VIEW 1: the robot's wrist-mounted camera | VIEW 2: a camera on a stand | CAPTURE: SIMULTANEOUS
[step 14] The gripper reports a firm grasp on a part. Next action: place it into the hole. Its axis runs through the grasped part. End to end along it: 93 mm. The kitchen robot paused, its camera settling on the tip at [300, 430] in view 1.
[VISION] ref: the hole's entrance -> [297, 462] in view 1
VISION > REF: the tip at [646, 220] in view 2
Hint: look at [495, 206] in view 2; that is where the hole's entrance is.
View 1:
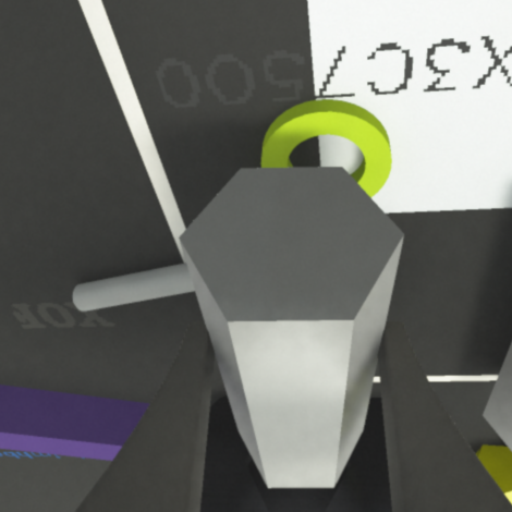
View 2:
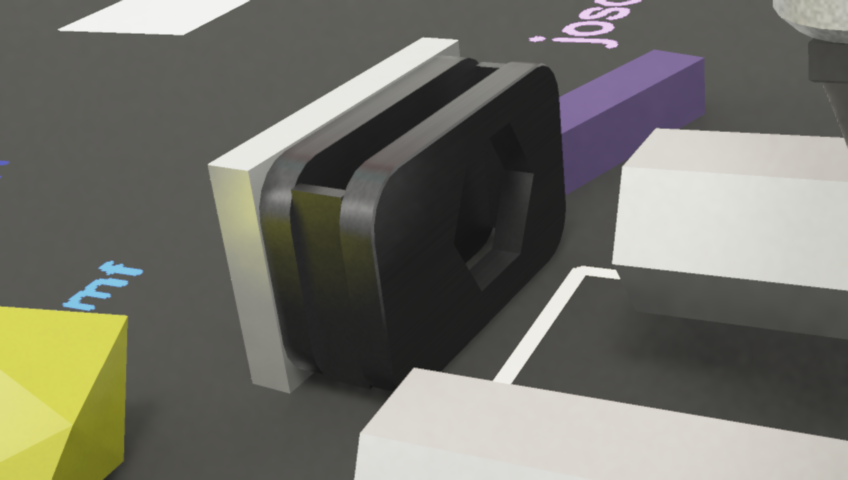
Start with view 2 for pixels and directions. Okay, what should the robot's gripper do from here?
Tilt the part's tail end 3° toward the bottom of the picture, pivoting on its tip. Shift the part 1.8 mm toward the bottom of the picture and 2.0 mm to the far side. Then guide it straight in.

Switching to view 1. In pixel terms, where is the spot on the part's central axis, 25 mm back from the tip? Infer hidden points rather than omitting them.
[299, 397]

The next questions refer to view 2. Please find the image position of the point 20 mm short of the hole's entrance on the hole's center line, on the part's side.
[579, 219]

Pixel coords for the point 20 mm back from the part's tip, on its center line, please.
[744, 229]

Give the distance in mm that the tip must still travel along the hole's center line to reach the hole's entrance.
35.3 mm

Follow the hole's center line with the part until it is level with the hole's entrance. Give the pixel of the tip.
[492, 197]

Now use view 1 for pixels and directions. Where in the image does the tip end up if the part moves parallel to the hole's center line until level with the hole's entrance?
[299, 470]

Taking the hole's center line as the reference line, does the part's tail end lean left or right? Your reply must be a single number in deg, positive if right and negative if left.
-1

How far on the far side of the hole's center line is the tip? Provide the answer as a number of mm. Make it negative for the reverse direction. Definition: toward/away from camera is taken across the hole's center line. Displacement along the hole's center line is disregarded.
-2.6

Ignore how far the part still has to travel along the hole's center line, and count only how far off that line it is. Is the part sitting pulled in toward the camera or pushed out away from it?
Pulled in toward the camera, 2.6 mm.
